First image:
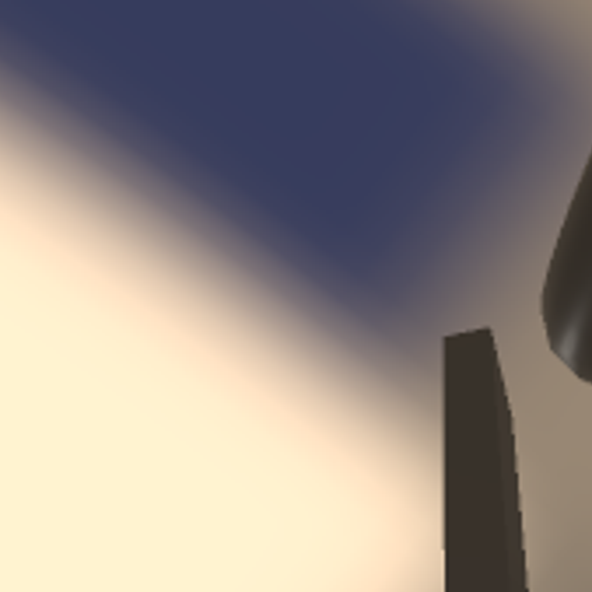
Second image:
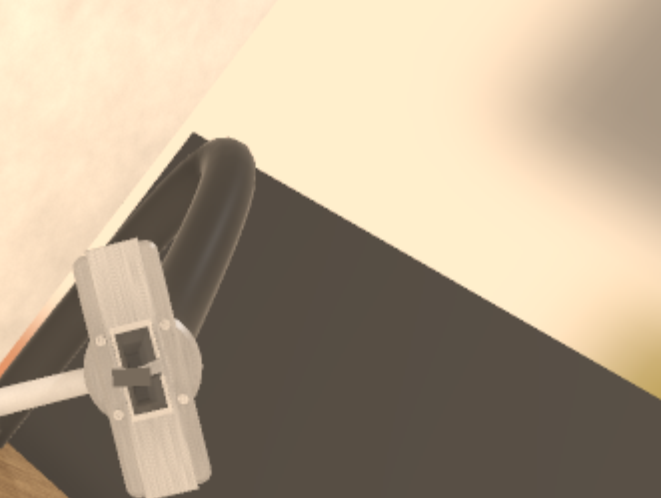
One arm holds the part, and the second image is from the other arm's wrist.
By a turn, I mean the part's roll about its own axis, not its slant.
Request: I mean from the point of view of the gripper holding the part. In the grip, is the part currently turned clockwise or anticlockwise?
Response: Anticlockwise
